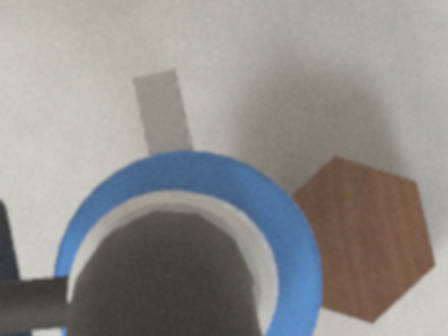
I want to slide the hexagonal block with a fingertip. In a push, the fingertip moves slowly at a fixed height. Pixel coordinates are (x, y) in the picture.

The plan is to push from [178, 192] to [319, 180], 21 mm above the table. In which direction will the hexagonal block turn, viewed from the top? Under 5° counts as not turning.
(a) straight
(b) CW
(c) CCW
b
